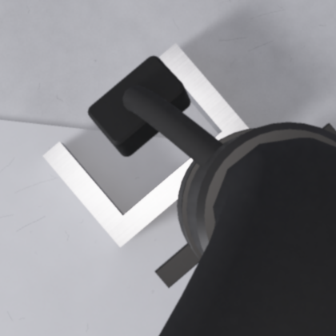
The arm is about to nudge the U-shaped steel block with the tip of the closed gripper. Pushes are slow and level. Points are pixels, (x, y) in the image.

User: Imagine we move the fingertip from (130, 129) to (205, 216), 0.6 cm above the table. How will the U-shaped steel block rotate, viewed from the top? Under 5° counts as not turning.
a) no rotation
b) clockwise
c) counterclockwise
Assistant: a
